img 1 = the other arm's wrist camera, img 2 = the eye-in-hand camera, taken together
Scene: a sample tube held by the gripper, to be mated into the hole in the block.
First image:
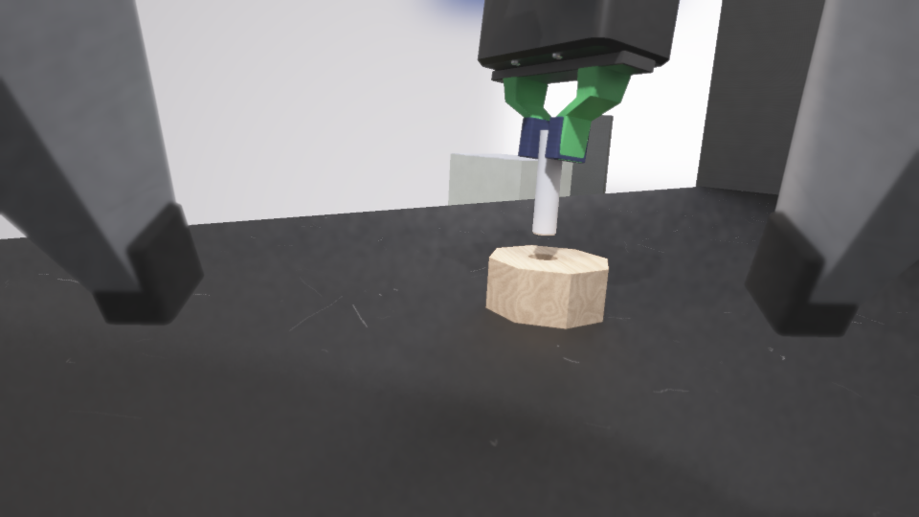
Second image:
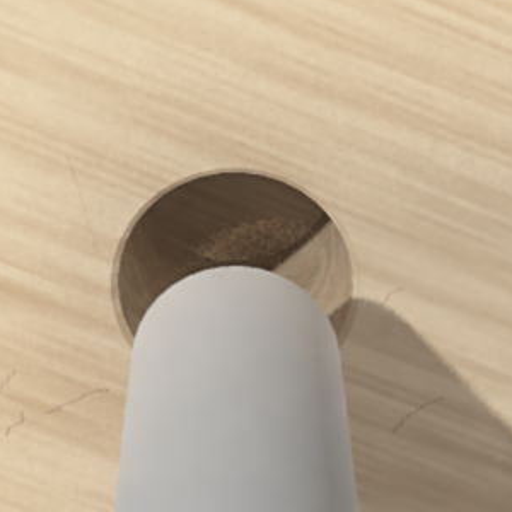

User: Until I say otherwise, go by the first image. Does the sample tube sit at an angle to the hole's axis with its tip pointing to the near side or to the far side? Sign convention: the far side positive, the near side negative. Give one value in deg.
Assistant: 0

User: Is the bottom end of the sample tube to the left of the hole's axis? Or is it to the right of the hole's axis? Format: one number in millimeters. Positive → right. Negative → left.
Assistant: -1

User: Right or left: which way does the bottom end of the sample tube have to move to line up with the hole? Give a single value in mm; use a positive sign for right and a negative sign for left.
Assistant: 1

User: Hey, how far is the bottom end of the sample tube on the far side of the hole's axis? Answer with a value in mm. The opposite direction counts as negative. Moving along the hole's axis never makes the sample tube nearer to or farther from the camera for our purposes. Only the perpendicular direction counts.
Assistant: 0

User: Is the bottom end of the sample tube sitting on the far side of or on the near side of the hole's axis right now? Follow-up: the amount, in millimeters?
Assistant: 0 mm

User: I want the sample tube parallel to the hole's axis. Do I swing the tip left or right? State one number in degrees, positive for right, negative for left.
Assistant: 0
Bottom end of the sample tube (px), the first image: (544, 233)
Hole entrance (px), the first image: (542, 256)
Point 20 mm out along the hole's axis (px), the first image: (545, 222)
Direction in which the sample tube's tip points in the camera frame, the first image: [-0.05, 0.98, 0.22]
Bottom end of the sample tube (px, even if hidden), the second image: (235, 357)
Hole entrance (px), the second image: (235, 286)
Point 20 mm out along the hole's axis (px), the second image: (235, 411)
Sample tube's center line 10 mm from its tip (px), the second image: (235, 427)
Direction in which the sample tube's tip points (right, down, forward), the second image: [0.03, -0.26, 0.97]
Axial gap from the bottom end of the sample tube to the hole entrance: 14 mm
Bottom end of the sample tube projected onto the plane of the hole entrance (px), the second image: (235, 277)
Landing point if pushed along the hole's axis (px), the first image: (542, 256)
